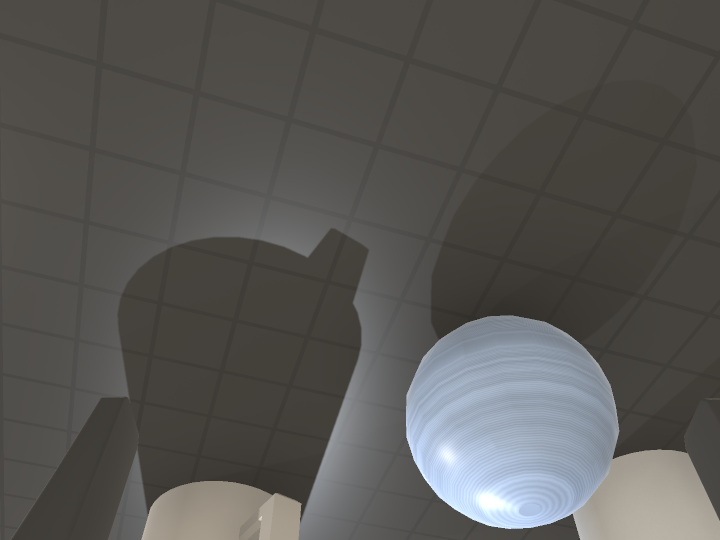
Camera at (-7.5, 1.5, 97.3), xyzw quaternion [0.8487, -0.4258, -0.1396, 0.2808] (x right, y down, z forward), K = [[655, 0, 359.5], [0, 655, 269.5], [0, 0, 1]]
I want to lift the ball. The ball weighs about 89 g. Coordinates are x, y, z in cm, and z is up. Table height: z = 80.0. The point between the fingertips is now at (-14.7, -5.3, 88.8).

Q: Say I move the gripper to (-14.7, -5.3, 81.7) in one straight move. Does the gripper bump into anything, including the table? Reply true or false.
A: false

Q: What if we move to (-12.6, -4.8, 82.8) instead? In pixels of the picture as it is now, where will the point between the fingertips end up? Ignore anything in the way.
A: (437, 175)

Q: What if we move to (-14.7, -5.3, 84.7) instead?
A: (402, 287)

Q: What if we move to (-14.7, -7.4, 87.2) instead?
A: (482, 399)

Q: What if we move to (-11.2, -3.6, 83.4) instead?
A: (436, 117)

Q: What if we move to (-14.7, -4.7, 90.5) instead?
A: (395, 481)

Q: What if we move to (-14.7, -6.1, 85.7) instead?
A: (430, 328)

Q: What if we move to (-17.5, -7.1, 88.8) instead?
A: (399, 517)
